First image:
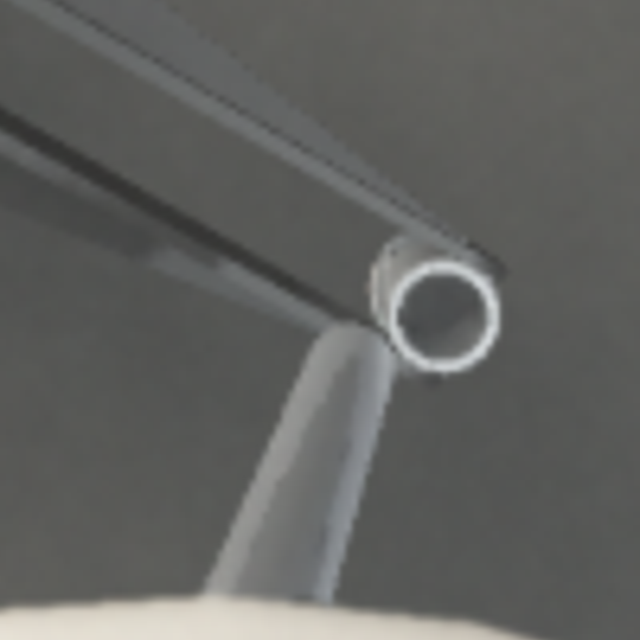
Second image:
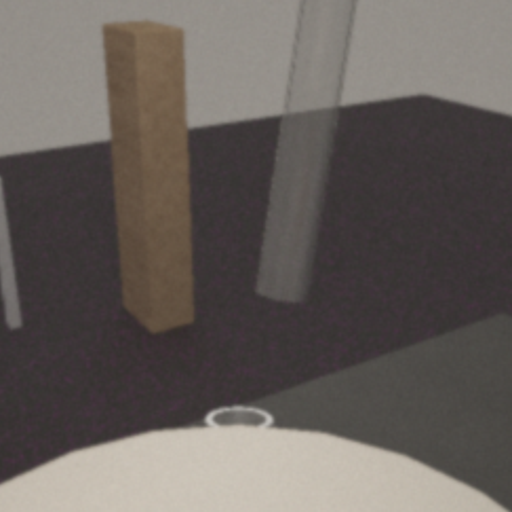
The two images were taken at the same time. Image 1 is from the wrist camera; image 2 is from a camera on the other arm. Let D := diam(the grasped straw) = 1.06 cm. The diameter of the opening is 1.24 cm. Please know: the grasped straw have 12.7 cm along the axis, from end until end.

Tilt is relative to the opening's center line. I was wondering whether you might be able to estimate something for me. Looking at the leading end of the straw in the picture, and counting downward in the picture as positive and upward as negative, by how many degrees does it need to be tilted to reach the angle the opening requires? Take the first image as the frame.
+5°
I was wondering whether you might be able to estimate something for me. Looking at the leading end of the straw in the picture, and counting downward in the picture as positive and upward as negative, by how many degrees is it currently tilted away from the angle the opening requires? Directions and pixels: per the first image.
-5°
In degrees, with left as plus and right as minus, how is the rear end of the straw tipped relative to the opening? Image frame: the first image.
+6°
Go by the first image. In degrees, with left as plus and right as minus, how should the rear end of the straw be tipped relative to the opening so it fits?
-6°
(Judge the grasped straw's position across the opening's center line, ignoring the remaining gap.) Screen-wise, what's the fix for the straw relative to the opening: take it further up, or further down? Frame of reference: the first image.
Take it further up on the screen.
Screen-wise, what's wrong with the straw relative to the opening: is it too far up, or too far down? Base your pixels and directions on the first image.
It's too far down on the screen.
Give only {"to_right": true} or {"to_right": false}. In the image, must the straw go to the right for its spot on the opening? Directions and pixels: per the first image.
{"to_right": true}
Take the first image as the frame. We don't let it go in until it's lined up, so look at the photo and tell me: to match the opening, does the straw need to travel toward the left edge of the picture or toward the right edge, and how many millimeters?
Toward the right edge, 12.9 mm
